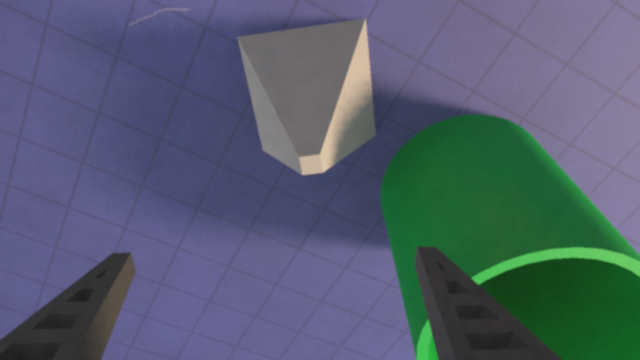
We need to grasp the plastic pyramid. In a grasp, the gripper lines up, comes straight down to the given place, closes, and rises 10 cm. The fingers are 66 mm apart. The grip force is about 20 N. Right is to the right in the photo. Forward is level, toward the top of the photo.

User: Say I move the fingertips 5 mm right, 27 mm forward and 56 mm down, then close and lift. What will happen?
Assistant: The fingers miss it, and close on air.
